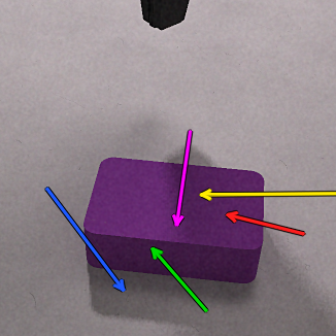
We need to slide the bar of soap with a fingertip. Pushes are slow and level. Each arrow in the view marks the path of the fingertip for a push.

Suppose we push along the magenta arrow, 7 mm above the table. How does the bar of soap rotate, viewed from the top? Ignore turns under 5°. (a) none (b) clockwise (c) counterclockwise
a
